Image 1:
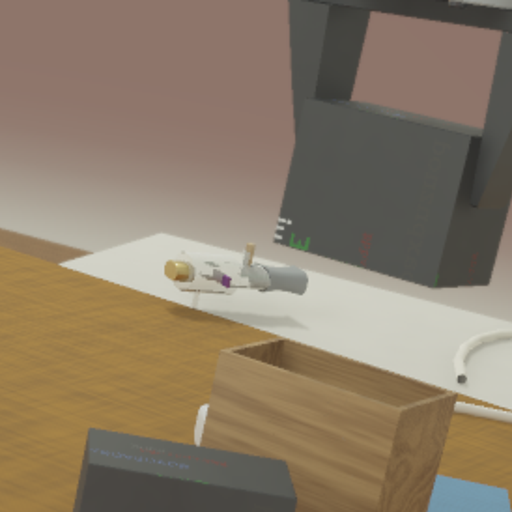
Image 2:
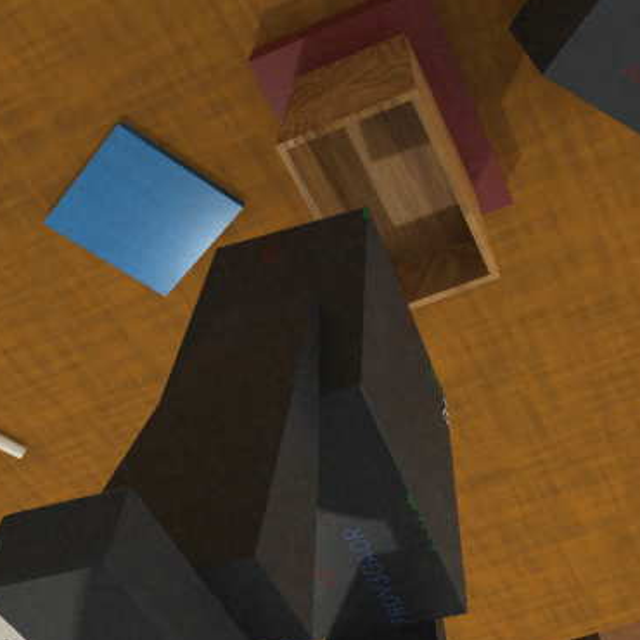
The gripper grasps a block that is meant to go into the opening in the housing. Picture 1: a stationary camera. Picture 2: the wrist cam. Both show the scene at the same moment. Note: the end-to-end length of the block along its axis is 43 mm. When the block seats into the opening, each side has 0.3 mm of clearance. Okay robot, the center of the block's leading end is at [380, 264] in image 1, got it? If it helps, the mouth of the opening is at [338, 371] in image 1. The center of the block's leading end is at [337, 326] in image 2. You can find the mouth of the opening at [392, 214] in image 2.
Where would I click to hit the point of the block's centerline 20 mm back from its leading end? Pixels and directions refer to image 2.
[331, 405]

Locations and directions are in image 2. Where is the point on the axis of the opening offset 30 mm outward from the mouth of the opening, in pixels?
[398, 292]

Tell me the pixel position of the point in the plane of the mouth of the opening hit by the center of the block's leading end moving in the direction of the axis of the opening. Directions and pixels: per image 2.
[342, 241]

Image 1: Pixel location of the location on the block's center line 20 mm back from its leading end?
[396, 197]

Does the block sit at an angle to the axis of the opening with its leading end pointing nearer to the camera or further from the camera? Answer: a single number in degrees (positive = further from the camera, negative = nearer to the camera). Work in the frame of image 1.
-3

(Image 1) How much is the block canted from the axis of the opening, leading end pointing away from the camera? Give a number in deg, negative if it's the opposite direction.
-3

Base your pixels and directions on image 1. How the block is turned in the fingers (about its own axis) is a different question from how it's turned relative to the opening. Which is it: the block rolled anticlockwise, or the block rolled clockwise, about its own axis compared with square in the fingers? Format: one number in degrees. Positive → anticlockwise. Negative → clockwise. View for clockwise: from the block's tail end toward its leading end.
0

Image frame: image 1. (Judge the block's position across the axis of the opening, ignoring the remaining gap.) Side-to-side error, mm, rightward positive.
4 mm

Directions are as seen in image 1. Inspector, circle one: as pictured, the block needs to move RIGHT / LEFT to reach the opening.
Left

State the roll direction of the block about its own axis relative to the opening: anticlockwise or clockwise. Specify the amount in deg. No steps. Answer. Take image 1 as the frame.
5° clockwise

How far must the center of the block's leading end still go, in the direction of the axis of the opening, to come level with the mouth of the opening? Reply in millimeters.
31 mm

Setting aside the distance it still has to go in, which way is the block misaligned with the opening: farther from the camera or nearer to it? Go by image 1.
Farther

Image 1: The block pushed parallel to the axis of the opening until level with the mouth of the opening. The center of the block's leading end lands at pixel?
[356, 363]
